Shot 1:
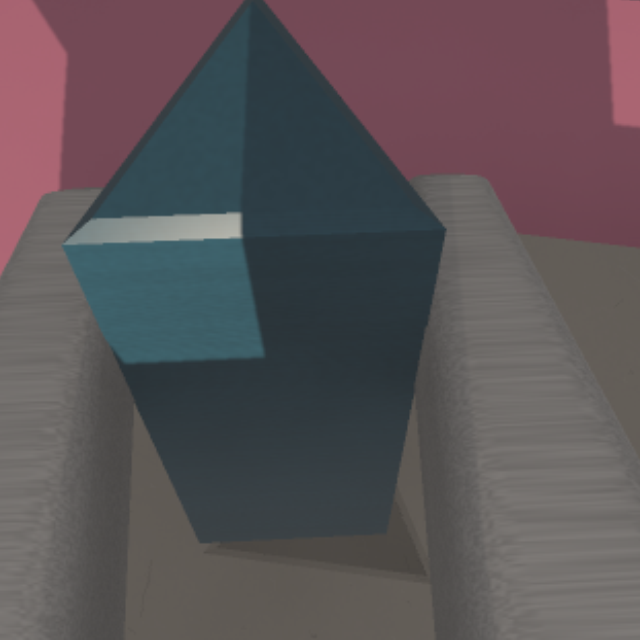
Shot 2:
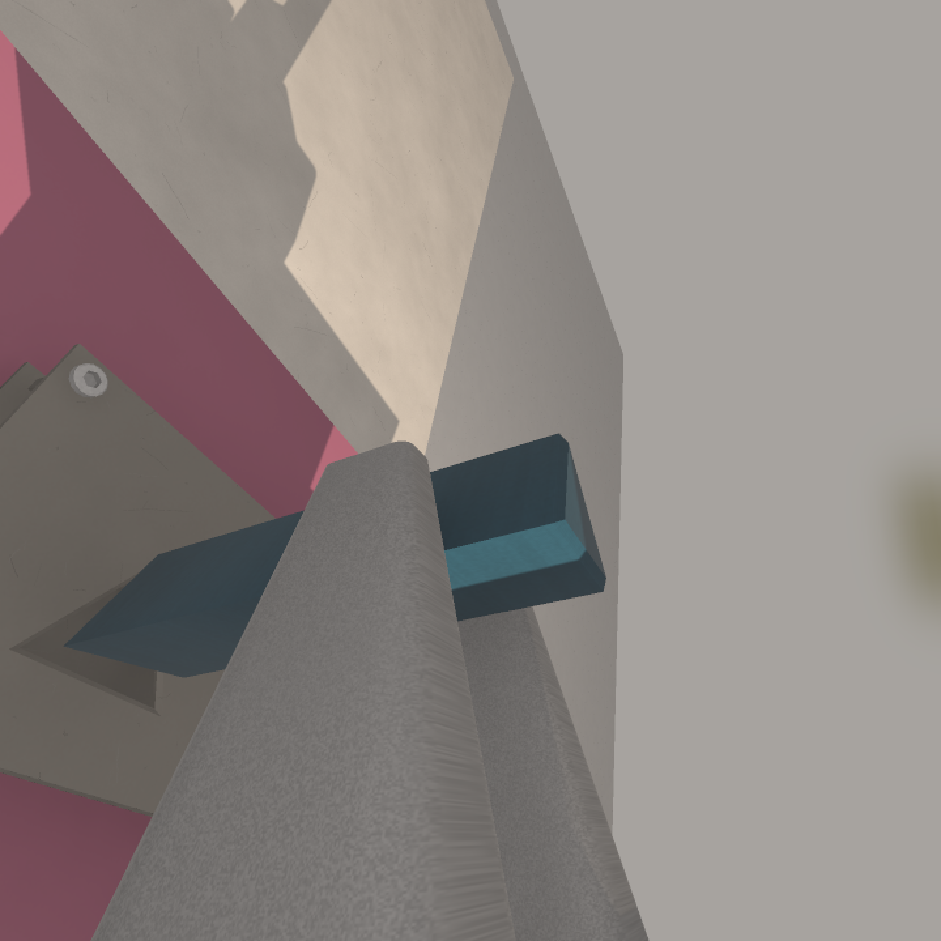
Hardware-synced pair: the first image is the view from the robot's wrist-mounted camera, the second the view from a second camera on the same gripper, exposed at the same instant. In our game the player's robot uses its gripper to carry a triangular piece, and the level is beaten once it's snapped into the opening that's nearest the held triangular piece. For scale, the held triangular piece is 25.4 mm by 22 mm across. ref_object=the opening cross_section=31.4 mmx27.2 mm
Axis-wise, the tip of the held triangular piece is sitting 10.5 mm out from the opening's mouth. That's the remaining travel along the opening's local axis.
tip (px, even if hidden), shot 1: (292, 486)
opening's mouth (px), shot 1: (329, 497)
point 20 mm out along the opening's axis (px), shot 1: (326, 488)
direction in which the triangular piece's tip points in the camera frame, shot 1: [-0.01, 0.55, 0.84]
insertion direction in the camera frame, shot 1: [0.01, 0.38, 0.93]
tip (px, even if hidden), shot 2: (134, 625)
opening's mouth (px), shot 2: (121, 637)
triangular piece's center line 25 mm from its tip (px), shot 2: (235, 600)
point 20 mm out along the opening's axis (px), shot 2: (187, 639)
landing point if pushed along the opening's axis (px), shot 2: (101, 625)
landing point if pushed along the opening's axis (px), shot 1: (295, 491)

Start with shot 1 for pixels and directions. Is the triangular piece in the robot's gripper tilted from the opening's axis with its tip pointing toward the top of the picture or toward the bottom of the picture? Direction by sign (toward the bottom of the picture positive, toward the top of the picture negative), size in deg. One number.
+11

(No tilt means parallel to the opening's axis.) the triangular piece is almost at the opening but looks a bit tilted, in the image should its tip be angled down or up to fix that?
its tip should be angled up.

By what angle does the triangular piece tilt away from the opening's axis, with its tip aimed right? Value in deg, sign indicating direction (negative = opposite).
-1

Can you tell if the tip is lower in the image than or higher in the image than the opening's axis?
higher

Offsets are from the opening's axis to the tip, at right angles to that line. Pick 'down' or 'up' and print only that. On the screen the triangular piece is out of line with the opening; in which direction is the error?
up

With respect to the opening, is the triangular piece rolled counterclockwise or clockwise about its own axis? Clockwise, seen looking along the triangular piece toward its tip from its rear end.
counterclockwise

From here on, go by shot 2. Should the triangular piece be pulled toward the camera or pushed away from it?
pushed
